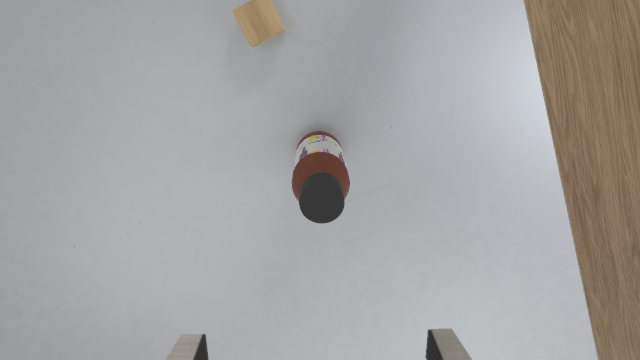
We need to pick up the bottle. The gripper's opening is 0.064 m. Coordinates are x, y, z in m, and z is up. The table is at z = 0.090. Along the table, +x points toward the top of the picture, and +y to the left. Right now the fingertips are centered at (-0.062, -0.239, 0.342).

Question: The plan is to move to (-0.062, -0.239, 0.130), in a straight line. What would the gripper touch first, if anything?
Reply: The bottle
